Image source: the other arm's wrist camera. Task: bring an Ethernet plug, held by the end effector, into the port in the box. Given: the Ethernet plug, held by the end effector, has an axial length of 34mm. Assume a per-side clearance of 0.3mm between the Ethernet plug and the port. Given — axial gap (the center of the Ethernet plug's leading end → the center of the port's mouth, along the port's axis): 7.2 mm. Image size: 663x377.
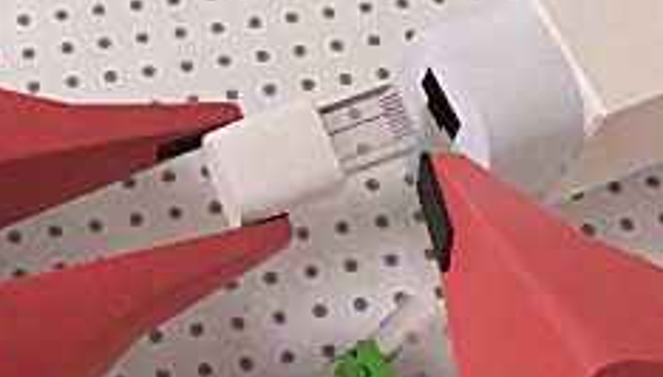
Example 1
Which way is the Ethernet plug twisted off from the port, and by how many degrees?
Clockwise, 9°
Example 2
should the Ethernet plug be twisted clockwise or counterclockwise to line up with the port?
counterclockwise
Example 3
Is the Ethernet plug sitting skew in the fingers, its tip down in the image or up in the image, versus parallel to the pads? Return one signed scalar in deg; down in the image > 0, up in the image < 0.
-1
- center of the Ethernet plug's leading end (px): (403, 117)
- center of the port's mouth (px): (440, 104)
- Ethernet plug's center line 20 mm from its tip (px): (296, 156)
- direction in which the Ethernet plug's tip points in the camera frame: [0.93, -0.33, 0.15]
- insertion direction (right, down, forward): [0.93, -0.33, 0.17]
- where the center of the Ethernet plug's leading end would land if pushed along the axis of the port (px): (440, 104)
